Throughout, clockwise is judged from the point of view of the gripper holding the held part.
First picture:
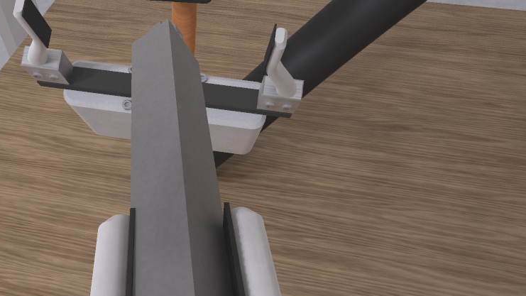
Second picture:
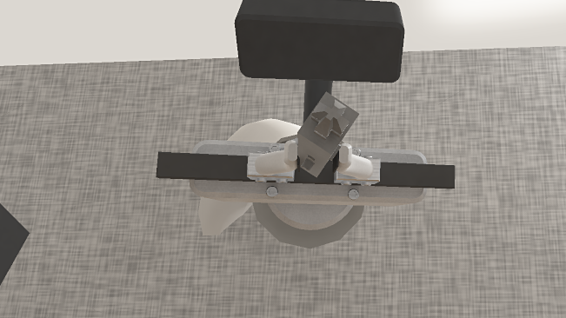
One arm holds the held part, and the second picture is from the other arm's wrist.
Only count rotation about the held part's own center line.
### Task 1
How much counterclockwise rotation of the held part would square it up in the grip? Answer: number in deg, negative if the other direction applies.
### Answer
-31

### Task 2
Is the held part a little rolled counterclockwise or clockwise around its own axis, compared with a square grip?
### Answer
Counterclockwise

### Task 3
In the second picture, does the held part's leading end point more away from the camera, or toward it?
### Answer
Toward

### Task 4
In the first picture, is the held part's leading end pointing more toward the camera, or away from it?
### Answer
Away
